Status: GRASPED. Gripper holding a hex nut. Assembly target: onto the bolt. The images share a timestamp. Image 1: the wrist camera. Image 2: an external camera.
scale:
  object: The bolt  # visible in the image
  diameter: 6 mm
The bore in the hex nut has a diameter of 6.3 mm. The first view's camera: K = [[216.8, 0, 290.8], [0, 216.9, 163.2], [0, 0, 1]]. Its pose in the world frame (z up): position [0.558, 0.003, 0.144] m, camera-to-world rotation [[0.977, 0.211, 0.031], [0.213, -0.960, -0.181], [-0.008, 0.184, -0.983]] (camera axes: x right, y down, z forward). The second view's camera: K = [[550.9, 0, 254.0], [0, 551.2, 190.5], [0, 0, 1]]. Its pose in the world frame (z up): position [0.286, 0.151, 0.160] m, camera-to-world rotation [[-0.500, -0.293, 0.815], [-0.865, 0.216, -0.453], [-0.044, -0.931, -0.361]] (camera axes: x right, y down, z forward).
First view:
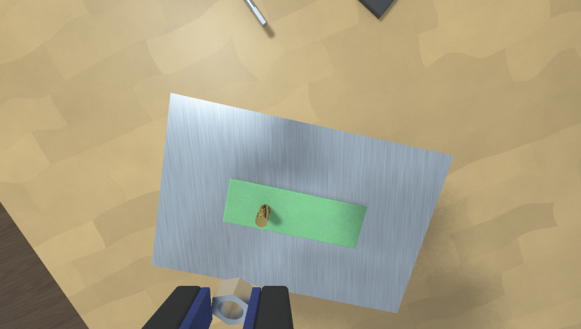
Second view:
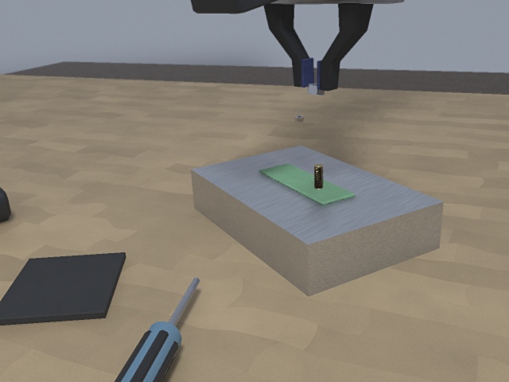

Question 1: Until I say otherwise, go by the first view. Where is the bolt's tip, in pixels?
(261, 221)
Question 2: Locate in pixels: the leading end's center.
(237, 291)
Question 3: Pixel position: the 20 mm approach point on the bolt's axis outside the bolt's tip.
(253, 245)
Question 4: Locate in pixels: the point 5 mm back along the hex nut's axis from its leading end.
(230, 309)
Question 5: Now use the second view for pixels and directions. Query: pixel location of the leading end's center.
(315, 93)
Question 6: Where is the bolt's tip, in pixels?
(318, 165)
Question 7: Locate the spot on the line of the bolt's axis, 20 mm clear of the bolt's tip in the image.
(318, 134)
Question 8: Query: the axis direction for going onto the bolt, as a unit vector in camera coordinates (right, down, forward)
[0.04, 0.93, 0.36]
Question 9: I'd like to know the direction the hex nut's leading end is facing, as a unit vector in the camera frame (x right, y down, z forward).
[-0.15, 0.93, 0.33]
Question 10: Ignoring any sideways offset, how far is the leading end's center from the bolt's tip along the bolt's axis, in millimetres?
46 mm
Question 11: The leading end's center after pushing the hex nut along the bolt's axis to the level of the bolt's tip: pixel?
(315, 165)
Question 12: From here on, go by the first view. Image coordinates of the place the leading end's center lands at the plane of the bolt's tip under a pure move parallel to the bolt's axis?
(262, 217)
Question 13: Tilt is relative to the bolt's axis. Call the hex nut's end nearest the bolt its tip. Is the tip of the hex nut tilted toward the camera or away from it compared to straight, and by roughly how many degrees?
Toward the camera, 11°
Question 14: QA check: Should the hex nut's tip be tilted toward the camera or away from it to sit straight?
The tip should be tilted 11° away from the camera.
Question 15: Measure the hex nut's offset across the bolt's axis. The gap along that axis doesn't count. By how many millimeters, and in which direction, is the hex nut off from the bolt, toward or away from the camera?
2 mm toward the camera
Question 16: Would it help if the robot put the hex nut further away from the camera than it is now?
Yes
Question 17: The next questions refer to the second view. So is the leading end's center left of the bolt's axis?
yes
